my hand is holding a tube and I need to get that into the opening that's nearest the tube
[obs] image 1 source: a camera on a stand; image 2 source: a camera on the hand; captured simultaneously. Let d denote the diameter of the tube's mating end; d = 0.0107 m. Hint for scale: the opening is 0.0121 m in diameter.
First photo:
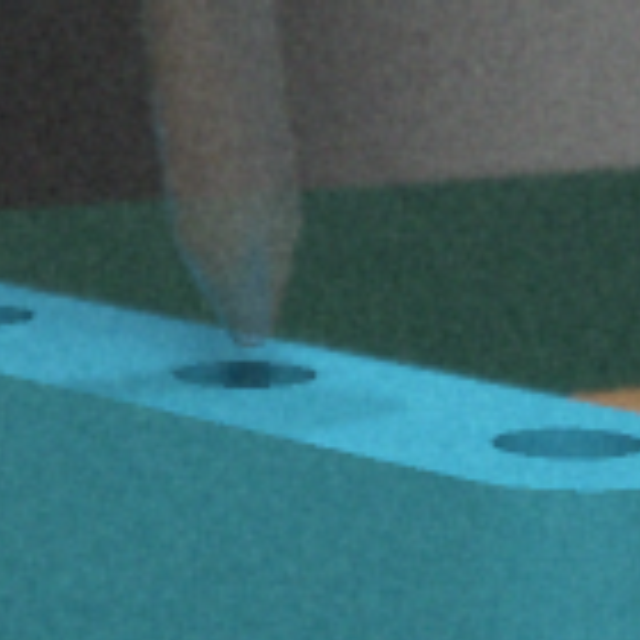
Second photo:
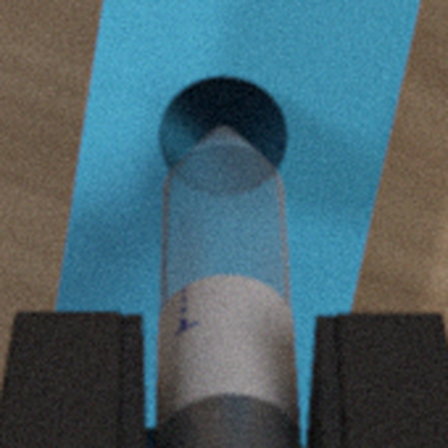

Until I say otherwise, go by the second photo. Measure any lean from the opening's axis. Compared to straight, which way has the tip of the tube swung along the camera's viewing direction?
Toward the camera
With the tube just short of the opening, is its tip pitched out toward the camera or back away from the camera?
Out toward the camera
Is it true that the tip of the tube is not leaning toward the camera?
No
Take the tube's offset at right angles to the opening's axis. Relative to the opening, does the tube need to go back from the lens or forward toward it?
Back from the lens, 1 mm.
